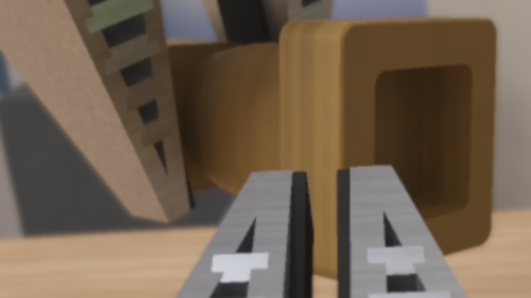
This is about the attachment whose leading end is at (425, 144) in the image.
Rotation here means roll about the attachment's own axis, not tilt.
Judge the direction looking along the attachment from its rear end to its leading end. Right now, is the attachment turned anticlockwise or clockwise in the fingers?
anticlockwise
